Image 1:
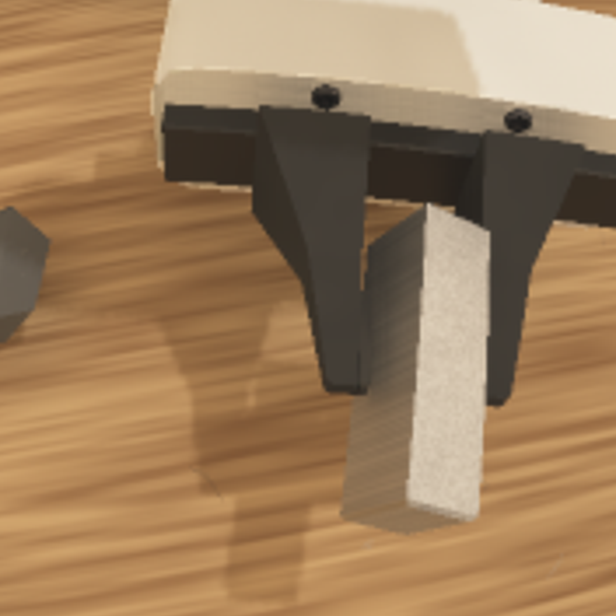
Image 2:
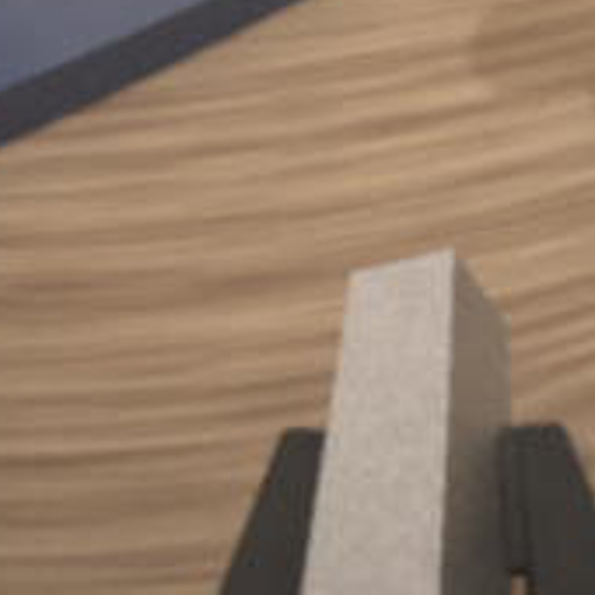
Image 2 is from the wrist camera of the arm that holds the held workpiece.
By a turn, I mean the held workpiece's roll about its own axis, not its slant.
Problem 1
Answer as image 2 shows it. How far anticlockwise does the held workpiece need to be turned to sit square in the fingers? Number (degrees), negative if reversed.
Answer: -24
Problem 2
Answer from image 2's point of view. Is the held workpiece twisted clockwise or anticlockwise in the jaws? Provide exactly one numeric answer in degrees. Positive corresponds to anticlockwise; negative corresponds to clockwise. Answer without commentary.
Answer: 24
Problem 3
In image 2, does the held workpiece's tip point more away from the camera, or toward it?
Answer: away
